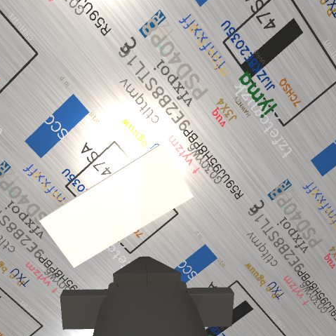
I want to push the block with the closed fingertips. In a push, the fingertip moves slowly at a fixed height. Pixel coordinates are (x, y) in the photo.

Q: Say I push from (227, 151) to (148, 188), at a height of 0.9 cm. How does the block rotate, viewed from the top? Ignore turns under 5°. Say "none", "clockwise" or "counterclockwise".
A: none
